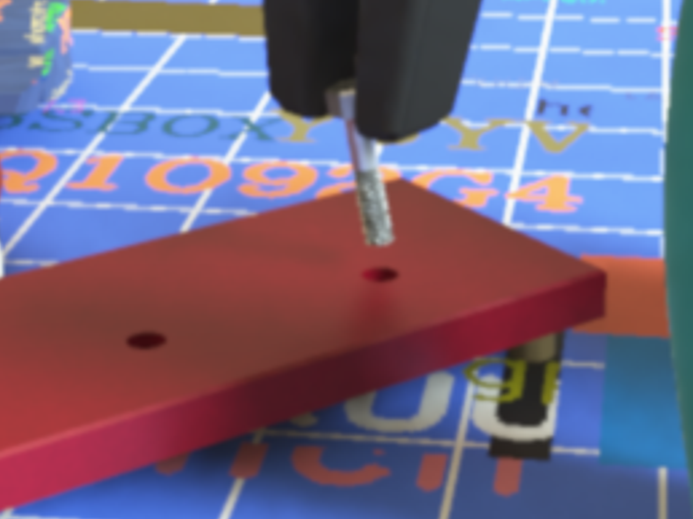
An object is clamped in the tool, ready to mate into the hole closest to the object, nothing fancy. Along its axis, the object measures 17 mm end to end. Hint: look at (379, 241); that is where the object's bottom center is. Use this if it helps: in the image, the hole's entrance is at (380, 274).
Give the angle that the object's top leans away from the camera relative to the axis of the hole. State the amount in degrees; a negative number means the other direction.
1

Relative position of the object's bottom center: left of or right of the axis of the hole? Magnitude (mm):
0 mm

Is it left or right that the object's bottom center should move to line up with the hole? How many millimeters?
0 mm

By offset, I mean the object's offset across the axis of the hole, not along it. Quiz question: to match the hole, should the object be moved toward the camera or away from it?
Toward it

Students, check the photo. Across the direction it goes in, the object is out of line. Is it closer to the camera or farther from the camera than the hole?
Farther

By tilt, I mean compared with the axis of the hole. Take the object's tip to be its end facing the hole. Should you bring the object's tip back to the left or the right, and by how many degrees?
The left, 10°

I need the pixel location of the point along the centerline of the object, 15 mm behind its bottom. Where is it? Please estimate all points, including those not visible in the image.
(354, 105)

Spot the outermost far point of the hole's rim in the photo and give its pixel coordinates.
(380, 267)

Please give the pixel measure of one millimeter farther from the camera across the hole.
3.7

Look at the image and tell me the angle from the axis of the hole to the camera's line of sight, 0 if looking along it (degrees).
67°

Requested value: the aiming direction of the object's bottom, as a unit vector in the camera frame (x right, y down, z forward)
[0.17, 0.95, 0.27]

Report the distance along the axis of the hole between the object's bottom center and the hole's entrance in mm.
3 mm

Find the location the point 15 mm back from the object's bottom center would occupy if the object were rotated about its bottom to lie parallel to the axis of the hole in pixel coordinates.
(379, 104)

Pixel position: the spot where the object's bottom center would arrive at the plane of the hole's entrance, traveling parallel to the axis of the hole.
(379, 268)
